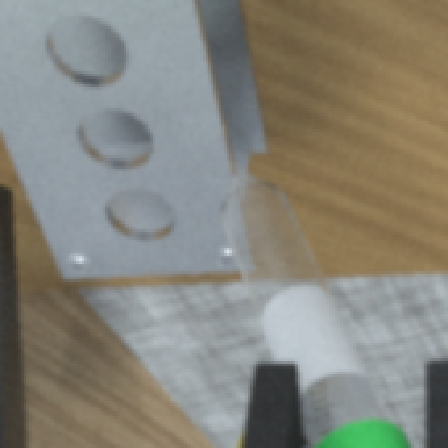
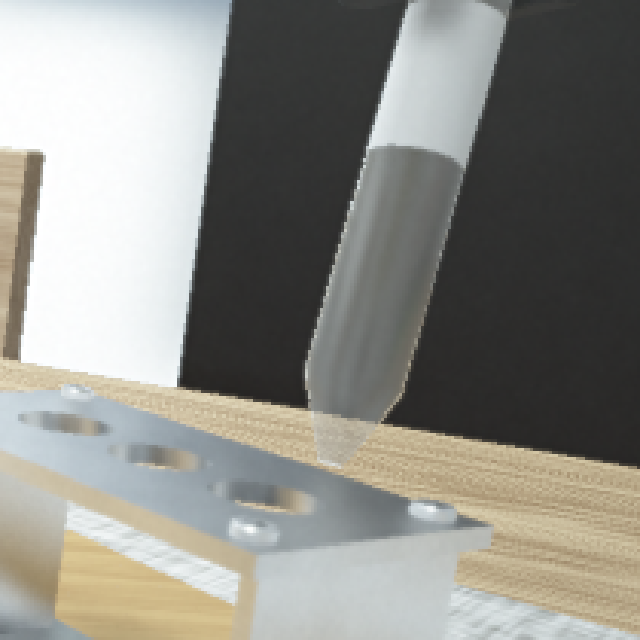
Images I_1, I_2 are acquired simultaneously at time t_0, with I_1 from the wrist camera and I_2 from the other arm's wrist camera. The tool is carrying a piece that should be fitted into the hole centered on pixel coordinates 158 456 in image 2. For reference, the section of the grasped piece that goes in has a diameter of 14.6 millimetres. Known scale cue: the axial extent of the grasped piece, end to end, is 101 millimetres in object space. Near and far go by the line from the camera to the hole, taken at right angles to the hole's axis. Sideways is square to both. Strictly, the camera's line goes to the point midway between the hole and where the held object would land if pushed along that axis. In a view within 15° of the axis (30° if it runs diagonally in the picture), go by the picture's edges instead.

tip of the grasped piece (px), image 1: [241, 179]
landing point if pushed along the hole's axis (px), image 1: [241, 177]
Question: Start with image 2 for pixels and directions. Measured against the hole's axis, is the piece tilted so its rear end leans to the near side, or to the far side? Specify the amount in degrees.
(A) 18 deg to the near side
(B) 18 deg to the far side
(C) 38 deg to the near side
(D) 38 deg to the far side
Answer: B
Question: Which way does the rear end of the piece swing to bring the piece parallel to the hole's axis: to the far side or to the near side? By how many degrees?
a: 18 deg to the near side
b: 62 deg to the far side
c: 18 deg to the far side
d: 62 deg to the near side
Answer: a
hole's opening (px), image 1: [116, 139]
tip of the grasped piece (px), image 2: [329, 463]
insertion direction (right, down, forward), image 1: [0.00, -0.81, 0.59]
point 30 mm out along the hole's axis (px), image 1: [92, 237]
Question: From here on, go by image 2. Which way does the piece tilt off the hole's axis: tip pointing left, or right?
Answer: left
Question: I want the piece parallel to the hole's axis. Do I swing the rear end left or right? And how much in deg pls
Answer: left, 7 deg
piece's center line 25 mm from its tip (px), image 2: [372, 311]
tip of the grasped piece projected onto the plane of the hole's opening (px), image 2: [329, 468]
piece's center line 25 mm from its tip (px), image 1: [268, 243]
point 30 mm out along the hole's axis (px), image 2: [185, 262]
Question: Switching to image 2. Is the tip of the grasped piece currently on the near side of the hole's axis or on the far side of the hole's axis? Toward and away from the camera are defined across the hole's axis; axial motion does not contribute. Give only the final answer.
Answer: far side
